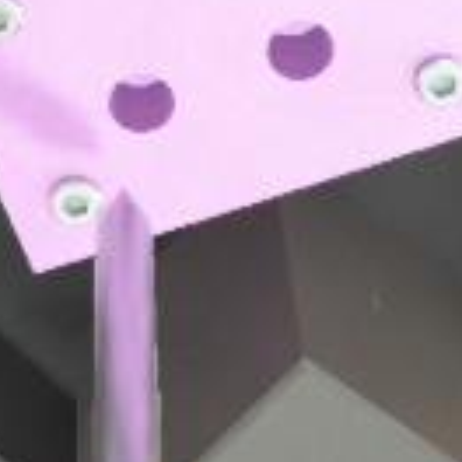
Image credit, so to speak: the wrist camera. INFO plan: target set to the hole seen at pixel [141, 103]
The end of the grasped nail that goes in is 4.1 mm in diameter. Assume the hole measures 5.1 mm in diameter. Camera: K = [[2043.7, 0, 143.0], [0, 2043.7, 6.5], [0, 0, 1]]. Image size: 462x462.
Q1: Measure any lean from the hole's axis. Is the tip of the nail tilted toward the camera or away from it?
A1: away

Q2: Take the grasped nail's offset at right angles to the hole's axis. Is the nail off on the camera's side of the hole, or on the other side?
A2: the other side

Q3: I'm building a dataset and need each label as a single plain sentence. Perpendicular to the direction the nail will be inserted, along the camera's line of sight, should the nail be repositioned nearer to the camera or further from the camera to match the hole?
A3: It should be repositioned nearer to the camera.

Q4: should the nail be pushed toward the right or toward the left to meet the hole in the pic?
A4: toward the right

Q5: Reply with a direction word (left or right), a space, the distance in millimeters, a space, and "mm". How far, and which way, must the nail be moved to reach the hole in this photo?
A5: right 1.7 mm

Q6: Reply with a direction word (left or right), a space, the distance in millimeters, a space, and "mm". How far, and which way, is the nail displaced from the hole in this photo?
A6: left 1.7 mm
